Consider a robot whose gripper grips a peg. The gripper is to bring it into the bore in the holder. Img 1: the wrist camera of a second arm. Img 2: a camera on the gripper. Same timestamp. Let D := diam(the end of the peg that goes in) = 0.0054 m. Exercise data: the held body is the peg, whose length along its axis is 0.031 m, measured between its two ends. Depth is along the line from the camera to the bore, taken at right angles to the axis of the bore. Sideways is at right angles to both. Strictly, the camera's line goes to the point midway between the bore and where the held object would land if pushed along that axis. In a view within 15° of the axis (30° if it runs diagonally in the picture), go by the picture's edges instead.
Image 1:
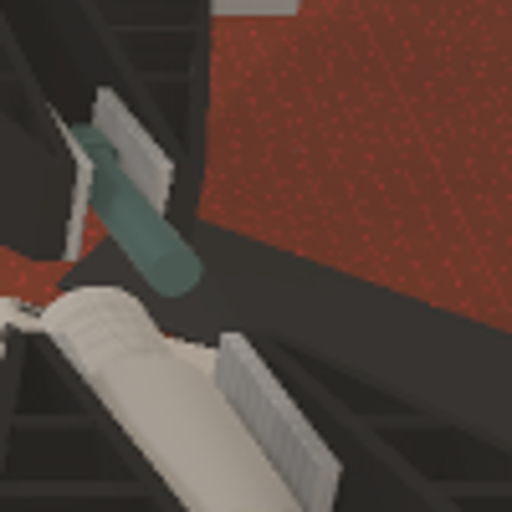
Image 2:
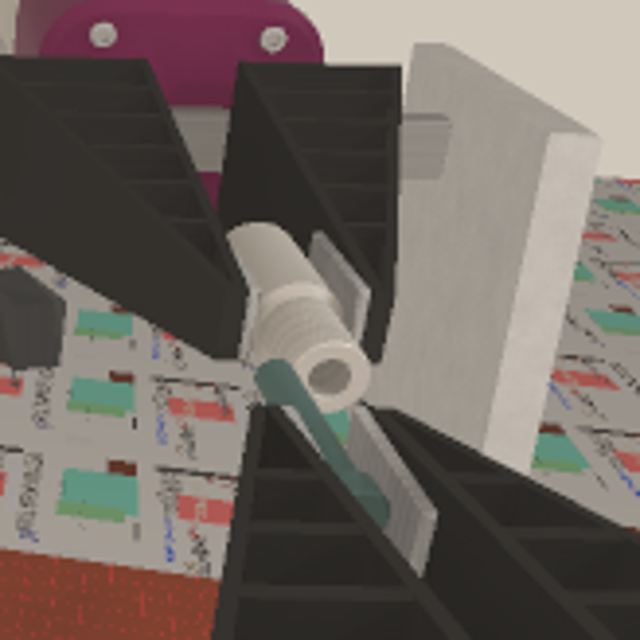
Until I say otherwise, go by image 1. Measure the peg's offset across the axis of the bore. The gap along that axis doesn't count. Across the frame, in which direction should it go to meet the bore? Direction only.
left

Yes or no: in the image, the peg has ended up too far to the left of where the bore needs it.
No
